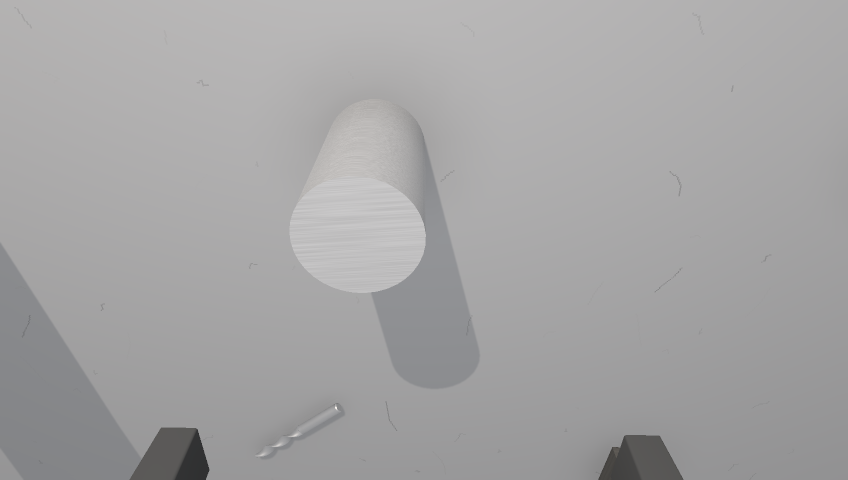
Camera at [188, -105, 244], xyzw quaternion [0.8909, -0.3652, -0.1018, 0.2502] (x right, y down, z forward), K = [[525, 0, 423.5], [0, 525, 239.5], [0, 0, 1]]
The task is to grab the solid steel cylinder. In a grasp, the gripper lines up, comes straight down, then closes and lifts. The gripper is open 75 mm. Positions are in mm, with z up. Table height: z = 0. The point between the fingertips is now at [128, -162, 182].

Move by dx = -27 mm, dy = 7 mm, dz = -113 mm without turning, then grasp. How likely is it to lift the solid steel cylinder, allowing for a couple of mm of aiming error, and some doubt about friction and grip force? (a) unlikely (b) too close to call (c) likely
c

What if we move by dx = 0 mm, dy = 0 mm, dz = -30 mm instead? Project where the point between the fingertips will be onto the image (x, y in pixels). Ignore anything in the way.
[414, 341]

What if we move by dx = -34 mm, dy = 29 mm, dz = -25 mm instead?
[216, 368]
